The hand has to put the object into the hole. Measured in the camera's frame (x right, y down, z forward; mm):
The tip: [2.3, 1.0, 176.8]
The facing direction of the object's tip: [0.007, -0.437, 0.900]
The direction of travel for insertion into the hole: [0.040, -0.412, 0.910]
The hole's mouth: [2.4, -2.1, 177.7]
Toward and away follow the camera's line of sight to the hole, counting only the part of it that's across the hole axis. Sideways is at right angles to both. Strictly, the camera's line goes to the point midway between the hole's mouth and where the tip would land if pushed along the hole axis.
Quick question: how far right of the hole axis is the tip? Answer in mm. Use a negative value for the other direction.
+0.2
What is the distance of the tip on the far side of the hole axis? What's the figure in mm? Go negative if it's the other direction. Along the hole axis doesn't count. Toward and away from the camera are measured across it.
+2.5
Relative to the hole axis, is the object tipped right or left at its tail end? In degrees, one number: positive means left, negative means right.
-2.0
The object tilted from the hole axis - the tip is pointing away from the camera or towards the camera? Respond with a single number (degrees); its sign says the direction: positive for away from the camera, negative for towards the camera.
-1.4
